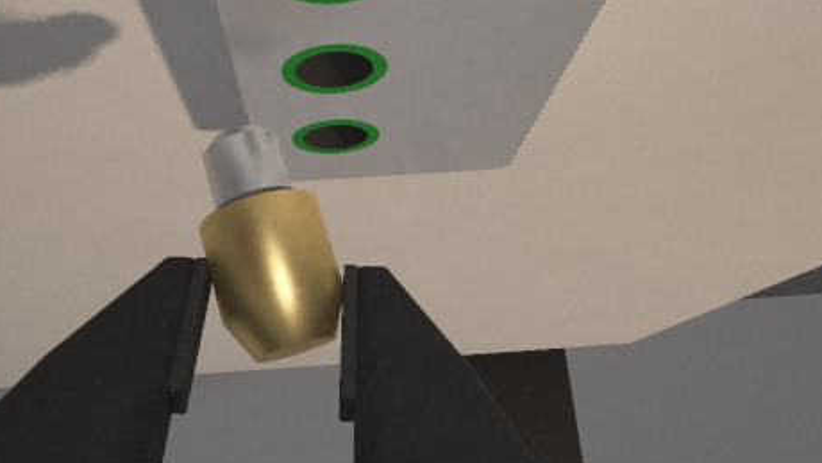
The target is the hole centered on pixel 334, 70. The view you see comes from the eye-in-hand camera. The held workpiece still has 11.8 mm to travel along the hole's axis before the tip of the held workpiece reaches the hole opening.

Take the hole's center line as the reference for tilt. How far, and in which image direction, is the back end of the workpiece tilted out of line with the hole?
13° to the right
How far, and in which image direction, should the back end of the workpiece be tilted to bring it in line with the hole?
13° to the left
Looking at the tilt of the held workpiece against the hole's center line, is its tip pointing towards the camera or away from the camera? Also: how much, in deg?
0 deg
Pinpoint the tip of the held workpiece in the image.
(237, 138)
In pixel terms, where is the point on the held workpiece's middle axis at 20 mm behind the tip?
(268, 247)
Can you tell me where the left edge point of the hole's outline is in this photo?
(295, 71)
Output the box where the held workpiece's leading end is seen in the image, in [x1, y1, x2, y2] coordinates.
[210, 125, 263, 150]
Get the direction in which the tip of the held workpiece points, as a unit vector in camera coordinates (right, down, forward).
[-0.29, -0.90, 0.32]
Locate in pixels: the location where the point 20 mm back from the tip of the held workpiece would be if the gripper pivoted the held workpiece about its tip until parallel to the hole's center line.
(239, 252)
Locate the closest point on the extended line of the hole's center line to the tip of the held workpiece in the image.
(338, 132)
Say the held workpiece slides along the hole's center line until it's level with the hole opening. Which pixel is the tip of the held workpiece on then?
(236, 75)
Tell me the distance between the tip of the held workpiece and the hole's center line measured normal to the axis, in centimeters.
1.73
